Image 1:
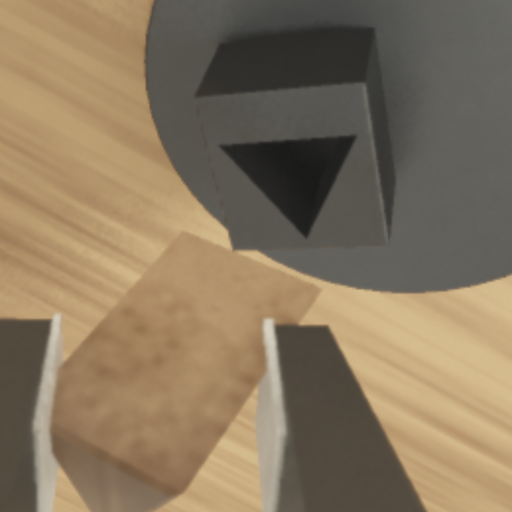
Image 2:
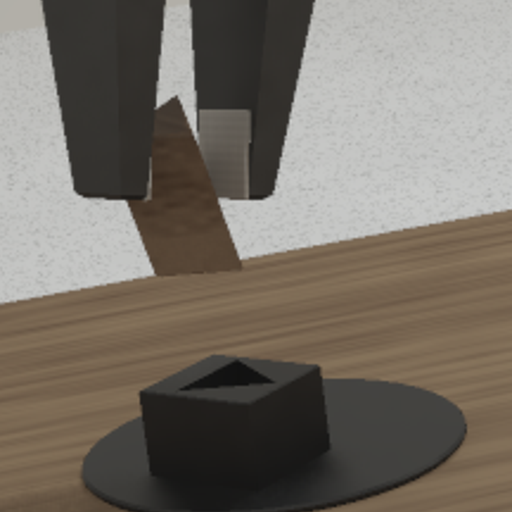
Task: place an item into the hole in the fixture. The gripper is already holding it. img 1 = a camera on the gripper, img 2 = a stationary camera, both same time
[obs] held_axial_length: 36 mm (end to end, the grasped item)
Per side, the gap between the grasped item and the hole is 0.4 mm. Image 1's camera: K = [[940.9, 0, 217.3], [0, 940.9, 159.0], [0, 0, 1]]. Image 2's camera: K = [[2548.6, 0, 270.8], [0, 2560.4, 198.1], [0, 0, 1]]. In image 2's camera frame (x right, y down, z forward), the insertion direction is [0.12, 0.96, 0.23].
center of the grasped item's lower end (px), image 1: (251, 287)
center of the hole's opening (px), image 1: (293, 174)
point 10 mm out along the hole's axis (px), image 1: (284, 209)
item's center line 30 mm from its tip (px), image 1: (131, 444)
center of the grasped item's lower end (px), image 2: (209, 259)
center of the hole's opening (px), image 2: (229, 377)
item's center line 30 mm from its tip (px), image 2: (166, 146)
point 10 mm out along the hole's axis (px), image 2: (223, 335)
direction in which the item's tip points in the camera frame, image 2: [0.30, 0.83, 0.47]
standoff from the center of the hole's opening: 28.6 mm
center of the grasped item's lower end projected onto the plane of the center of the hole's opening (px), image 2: (225, 380)
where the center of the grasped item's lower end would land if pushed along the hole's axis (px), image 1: (282, 176)
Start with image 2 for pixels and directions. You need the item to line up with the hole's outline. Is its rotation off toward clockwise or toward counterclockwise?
It's off toward clockwise.
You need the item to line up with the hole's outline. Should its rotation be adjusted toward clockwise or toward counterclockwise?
It should be adjusted toward counterclockwise.
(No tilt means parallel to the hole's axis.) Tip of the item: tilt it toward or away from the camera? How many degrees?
Toward, 15°
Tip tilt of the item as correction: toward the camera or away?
As correction, the tip should be tilted 15° toward the camera.
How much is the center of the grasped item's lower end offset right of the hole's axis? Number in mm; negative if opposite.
-1.0
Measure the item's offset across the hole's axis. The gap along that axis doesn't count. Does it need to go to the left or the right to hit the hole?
right
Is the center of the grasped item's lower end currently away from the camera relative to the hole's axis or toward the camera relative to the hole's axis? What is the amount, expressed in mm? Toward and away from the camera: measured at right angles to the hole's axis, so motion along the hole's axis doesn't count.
toward, 1.5 mm
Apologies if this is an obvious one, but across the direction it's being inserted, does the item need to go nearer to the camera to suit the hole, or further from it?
further
